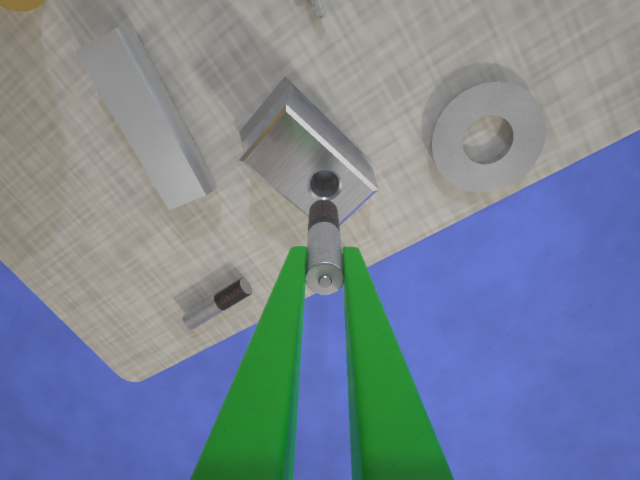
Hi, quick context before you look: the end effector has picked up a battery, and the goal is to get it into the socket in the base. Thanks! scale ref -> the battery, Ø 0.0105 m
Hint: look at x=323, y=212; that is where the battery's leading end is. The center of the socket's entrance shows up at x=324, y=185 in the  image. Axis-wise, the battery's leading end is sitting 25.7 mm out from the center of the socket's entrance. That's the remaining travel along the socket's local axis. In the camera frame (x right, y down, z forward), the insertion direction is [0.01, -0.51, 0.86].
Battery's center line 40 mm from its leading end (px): x=324, y=271
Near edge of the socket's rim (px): x=324, y=171
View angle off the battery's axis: 24°
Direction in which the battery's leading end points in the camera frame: [0.00, -0.48, 0.88]
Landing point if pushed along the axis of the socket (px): x=323, y=185
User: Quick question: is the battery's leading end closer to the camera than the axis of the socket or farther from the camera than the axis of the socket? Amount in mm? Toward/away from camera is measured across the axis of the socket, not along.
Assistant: Farther, 0.1 mm
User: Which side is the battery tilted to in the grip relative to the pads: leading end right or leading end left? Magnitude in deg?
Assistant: Left, 1°
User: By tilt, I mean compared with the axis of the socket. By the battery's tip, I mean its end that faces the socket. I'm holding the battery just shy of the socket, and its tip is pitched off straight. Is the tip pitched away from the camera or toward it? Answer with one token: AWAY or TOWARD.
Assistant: AWAY
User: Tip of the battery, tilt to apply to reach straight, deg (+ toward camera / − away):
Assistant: 2°
